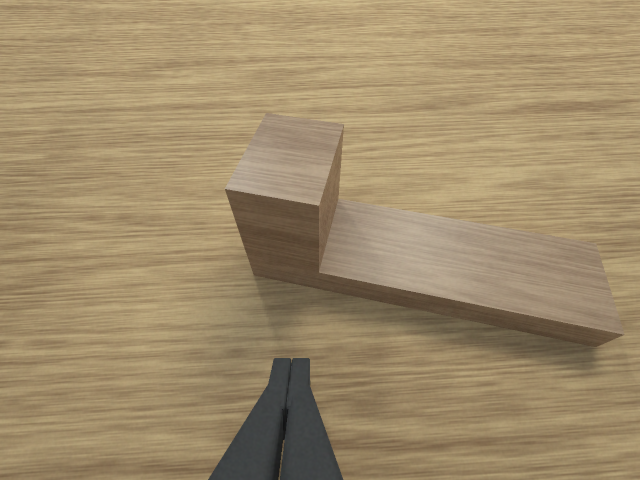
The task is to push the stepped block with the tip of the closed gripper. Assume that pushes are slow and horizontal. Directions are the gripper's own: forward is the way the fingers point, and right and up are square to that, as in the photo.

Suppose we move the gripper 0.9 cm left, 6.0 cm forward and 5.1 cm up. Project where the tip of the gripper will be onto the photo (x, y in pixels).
(281, 212)

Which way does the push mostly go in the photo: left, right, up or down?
up

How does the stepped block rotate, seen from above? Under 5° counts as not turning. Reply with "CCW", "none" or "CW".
CW

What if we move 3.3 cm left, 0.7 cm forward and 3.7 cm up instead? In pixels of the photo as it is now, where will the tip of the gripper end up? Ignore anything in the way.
(204, 273)

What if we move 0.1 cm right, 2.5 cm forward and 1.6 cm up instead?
(297, 305)

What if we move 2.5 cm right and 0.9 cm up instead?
(357, 351)

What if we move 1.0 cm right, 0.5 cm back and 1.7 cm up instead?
(319, 340)
